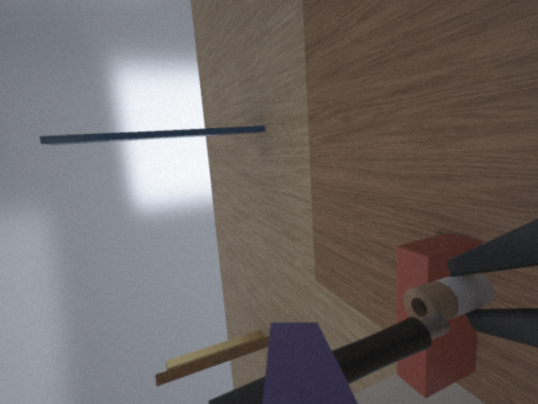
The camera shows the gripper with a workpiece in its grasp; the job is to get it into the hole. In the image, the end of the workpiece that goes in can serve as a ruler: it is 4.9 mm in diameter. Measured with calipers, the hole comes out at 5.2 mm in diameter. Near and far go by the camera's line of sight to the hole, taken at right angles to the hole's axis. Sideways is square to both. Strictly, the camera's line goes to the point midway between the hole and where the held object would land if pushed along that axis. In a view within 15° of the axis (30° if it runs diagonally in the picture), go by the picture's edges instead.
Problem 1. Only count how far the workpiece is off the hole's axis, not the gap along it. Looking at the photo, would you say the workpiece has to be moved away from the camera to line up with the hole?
Yes
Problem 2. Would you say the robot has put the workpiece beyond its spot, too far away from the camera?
No
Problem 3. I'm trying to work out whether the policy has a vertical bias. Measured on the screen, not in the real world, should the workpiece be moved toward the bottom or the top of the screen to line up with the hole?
Top
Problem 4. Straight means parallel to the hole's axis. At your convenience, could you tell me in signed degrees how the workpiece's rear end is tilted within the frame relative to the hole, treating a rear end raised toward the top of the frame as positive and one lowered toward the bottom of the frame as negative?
-2.0°
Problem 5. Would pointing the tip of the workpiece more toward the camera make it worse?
Yes
